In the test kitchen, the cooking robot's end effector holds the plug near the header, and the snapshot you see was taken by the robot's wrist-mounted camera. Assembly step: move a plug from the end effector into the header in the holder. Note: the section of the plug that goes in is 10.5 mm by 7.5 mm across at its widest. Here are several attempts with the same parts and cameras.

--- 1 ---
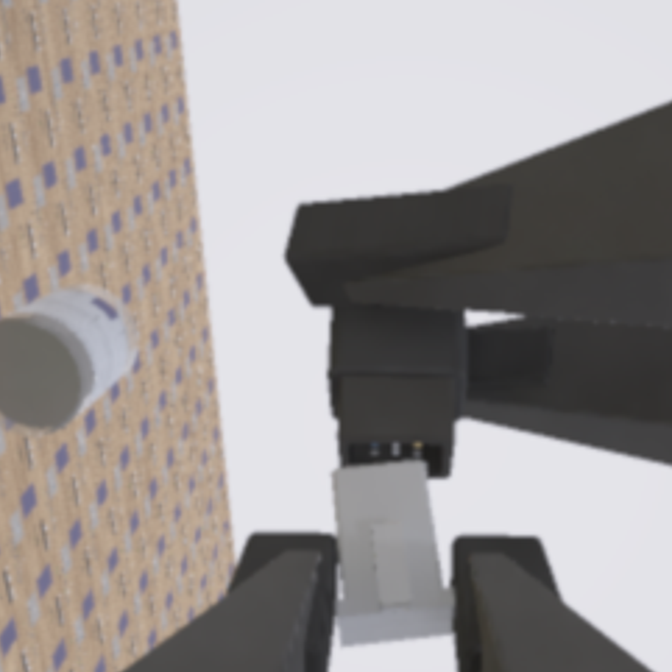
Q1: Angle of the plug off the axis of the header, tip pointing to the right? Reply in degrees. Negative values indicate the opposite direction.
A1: -7
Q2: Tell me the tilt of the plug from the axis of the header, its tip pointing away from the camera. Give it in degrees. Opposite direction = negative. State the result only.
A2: 5
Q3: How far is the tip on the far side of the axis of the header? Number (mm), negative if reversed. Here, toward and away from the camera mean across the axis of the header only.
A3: -2
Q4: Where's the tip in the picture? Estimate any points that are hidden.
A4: x=378, y=480
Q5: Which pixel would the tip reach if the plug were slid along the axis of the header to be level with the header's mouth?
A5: x=378, y=452

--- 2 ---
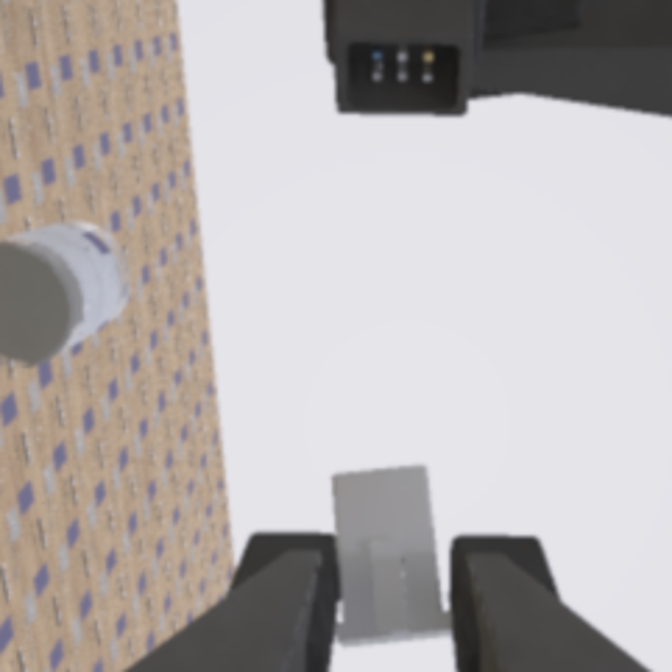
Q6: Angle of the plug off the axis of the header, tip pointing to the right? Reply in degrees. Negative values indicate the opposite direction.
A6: -7
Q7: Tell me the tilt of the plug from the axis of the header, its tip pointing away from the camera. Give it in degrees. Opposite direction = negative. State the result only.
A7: -13
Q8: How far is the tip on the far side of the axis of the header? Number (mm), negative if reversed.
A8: 31
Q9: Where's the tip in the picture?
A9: x=381, y=476
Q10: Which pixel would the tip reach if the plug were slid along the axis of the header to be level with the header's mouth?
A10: x=385, y=275

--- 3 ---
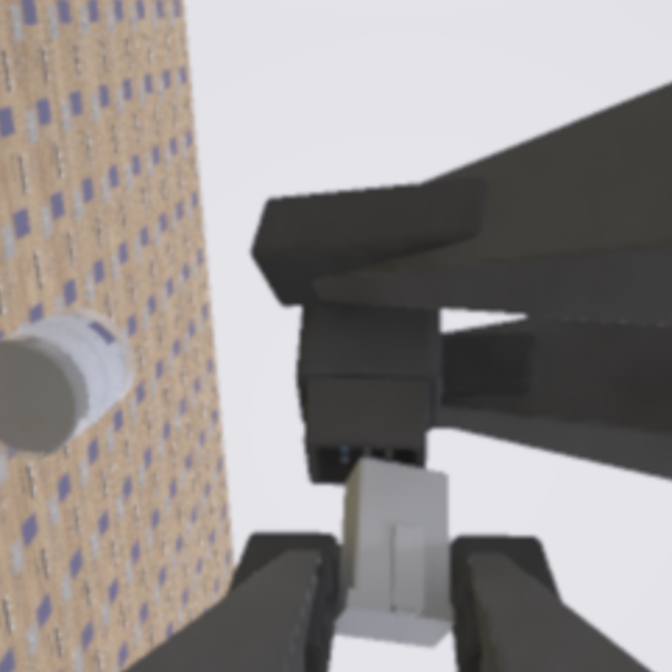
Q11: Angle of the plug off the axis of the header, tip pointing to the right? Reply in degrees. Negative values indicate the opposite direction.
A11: 0
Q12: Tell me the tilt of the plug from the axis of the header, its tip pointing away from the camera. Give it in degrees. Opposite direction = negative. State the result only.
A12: 1
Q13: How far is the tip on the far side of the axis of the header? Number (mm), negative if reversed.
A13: 2
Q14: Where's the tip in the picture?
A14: x=396, y=479
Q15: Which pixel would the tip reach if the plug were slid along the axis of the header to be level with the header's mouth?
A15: x=396, y=477

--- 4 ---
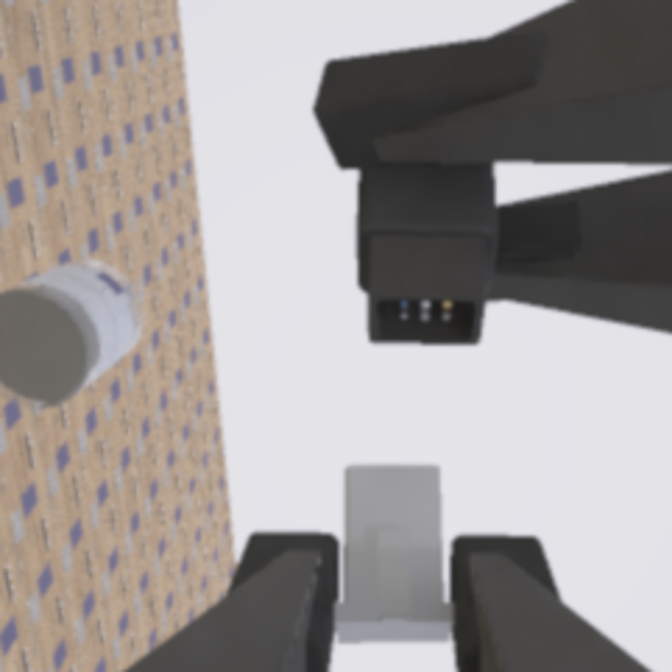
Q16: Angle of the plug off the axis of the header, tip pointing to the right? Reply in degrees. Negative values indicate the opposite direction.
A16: -1
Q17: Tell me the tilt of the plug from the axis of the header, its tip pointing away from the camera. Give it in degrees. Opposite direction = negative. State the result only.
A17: -2
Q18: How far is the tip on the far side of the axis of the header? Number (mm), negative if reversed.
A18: 7
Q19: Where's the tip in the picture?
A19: x=392, y=477
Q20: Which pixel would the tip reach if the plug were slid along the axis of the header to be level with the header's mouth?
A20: x=394, y=352

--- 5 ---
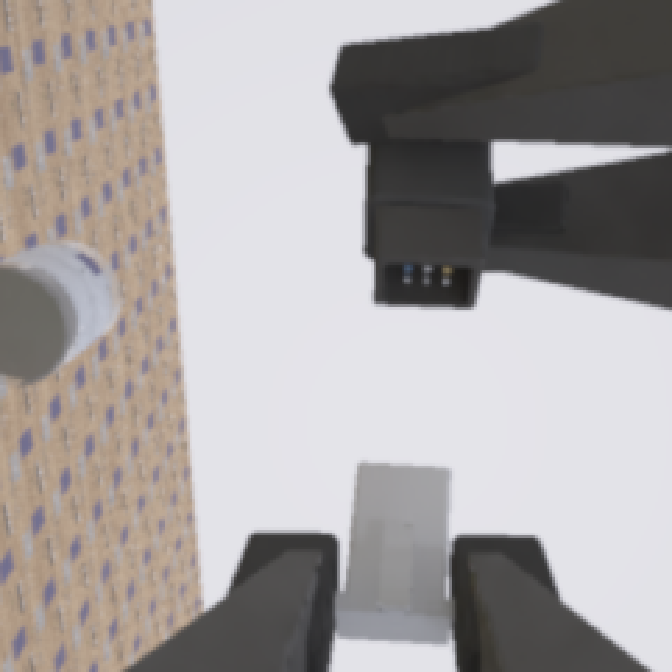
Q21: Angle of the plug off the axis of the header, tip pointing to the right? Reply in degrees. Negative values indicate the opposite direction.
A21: 3
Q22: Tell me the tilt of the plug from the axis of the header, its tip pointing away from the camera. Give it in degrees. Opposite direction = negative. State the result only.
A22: 4
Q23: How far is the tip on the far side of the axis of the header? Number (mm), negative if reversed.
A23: 0
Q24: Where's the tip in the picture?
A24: x=403, y=479
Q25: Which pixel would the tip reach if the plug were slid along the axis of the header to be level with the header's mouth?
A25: x=406, y=286

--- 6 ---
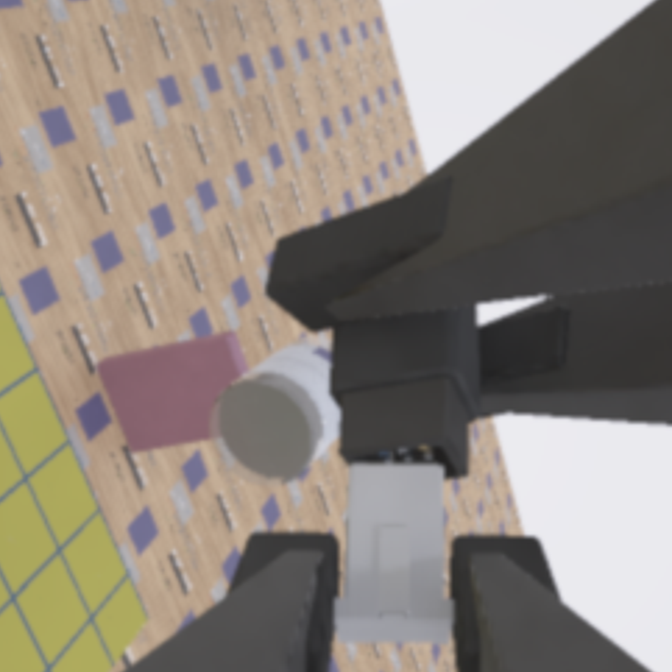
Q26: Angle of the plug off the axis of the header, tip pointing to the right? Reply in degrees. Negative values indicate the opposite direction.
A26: 0
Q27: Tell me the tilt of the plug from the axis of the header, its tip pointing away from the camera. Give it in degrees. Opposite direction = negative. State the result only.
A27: 0
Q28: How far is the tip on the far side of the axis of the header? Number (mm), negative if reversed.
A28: -4
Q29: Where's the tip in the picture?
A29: x=395, y=478
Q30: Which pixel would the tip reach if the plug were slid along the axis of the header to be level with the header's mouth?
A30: x=396, y=449
